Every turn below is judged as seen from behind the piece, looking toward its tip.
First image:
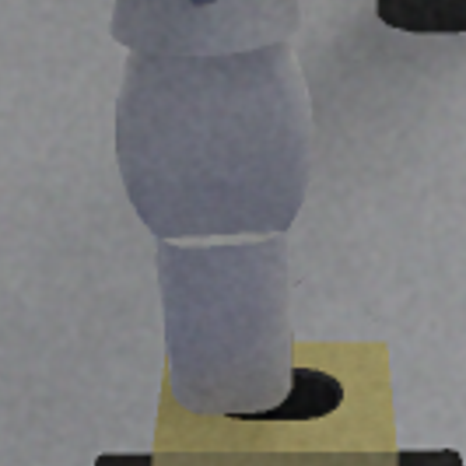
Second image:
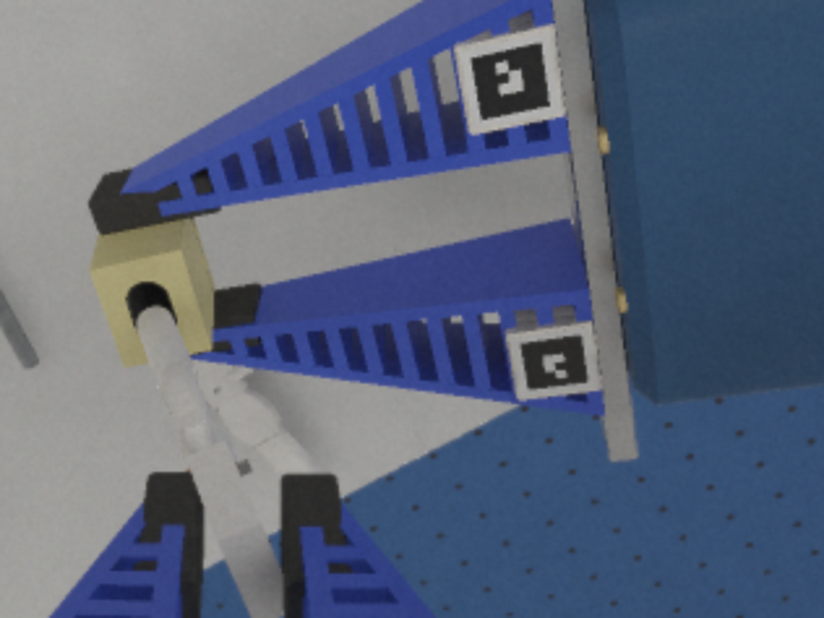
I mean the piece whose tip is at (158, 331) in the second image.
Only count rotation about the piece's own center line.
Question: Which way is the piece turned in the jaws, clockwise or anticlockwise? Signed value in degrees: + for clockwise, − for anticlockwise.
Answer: -18.3
